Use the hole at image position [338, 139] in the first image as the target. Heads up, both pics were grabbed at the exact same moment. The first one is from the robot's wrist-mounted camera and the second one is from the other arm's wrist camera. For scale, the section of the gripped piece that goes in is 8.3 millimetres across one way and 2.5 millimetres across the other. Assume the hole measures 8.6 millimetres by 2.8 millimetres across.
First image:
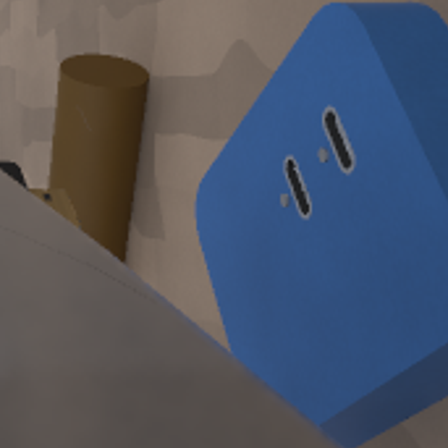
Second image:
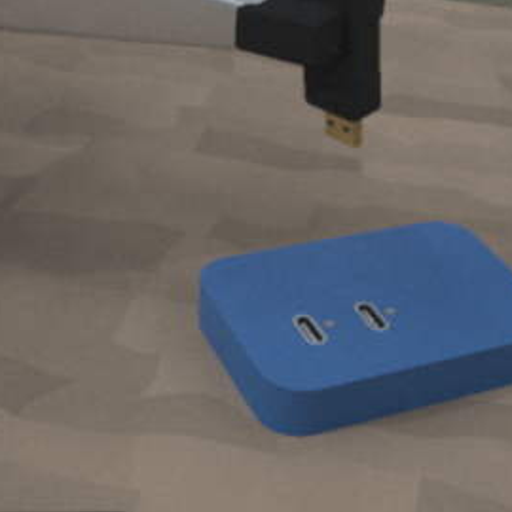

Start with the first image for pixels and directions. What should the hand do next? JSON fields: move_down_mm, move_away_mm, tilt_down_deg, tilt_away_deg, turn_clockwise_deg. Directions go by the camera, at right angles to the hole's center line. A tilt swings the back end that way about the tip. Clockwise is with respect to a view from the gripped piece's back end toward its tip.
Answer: {"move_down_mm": -10.0, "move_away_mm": -2.6, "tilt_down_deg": 4, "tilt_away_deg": 7, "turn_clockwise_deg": 20}

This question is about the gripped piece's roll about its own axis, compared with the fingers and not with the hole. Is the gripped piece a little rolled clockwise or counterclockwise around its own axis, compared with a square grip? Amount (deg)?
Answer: clockwise, 20°

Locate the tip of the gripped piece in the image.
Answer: (71, 214)

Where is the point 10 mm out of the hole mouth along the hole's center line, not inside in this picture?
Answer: (264, 139)

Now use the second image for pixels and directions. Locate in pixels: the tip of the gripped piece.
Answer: (343, 139)

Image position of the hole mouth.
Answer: (309, 329)

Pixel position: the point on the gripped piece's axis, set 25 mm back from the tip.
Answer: (339, 11)

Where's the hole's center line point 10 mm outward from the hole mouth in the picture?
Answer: (314, 286)

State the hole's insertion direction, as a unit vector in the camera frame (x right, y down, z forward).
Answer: [-0.09, 0.85, 0.53]

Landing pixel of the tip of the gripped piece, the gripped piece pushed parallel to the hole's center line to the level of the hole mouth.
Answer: (325, 301)

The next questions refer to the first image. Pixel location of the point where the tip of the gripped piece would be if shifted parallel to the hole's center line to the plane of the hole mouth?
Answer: (335, 214)
